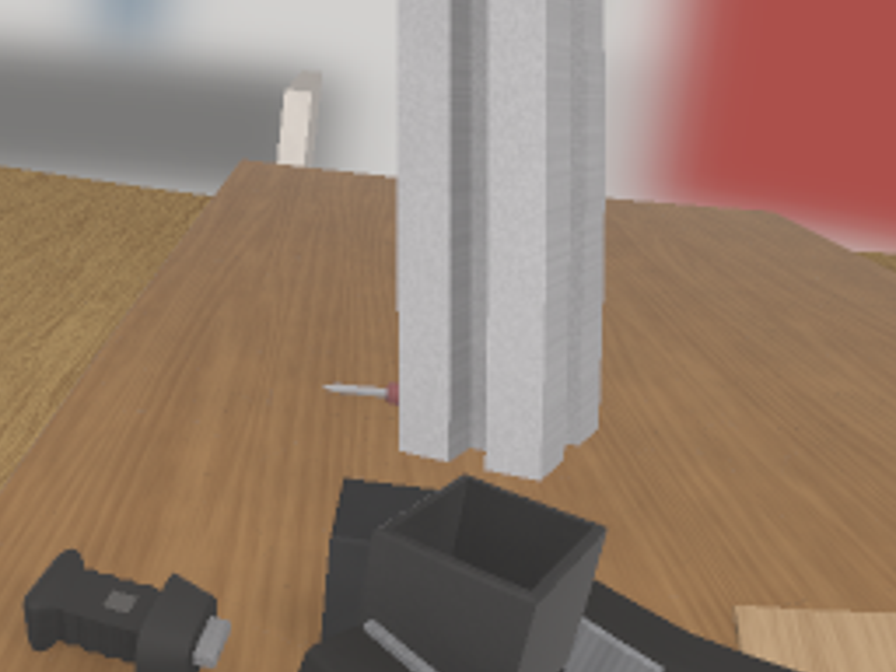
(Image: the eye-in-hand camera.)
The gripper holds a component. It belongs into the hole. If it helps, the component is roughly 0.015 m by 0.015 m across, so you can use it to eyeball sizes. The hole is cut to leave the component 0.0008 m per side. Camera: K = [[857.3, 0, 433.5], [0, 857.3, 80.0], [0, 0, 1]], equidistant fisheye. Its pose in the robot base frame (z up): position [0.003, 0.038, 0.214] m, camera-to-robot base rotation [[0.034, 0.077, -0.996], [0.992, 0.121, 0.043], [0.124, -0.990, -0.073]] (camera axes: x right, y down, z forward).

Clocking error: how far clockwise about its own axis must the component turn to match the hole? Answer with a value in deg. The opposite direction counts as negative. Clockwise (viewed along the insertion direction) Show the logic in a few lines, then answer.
Across its tip, its midline runs from (438, 428) to (571, 452)
Matched to the hole, that would run from (438, 427) to (571, 453)
So it's rolled about 1° counterclockwise
Answer: 1

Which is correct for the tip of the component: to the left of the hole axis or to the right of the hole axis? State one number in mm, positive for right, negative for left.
-1.4

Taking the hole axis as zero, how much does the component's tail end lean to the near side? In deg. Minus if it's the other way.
-3

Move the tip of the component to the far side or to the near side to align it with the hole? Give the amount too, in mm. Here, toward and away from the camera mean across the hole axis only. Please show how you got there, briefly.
Tip at (502, 440), hole at (496, 529)
Gap along the axis ≈ 12.5 mm
Pushed straight in, it lands at (480, 541)
Its miss has a component of 14.4 px to the near side
Scale that way ≈ 4.64 px/mm
Offset = 14.4 / 4.64 = 3.1 mm
Answer: 3.1 mm to the far side

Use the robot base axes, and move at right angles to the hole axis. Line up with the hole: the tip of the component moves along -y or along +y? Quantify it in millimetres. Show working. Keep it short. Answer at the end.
Move right ≈ 1.4 mm, along [0.21, 0.98, -0.03]
Move to the far side ≈ 3.1 mm, along [-0.98, 0.21, -0.05]
y: 1.4 × 0.98 + 3.1 × 0.21 = 2.0 mm
Answer: 2.0 mm +y

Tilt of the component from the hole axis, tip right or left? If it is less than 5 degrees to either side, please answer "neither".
Right

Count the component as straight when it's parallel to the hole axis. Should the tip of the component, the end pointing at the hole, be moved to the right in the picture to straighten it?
No

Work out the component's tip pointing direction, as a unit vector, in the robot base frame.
[0.12, 0.12, -0.99]

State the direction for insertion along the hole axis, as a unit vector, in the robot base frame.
[0.04, -0.04, -1.00]

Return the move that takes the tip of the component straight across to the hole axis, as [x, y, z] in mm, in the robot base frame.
[-2.8, 2.0, -0.2]
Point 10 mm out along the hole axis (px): (513, 451)
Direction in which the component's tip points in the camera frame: [0.00, 1.00, -0.04]
